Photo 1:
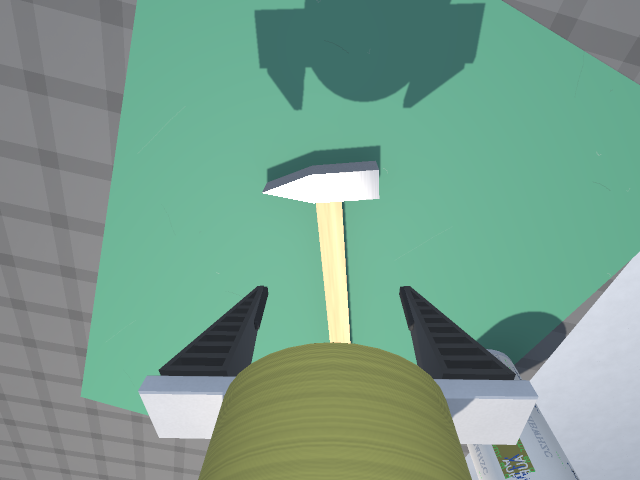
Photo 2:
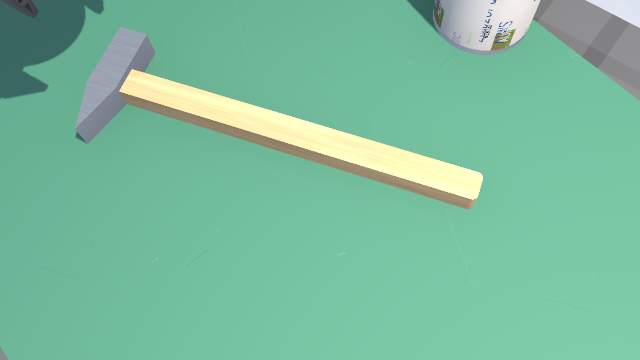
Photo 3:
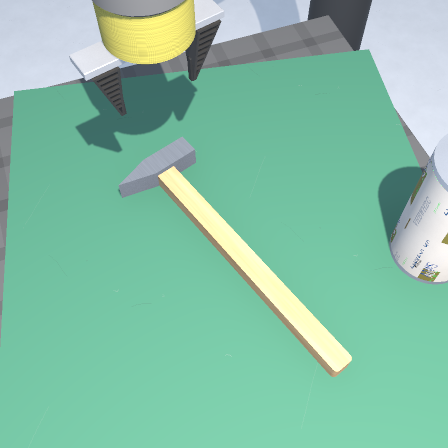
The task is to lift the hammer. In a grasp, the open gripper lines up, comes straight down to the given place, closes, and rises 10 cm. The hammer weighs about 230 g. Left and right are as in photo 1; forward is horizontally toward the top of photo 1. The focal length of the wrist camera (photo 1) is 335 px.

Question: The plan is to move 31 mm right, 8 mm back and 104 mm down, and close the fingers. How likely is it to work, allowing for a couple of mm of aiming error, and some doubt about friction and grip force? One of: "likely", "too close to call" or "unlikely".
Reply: unlikely

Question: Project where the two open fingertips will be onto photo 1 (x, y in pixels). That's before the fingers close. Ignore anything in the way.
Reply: (336, 209) and (416, 208)
